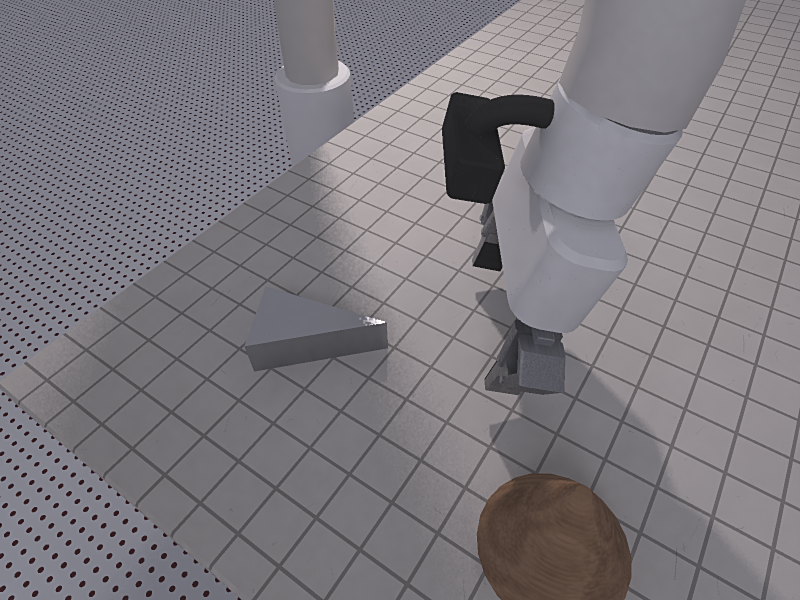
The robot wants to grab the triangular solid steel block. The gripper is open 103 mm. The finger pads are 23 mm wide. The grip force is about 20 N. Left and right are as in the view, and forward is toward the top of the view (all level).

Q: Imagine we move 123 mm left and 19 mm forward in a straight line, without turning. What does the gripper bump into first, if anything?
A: Nothing
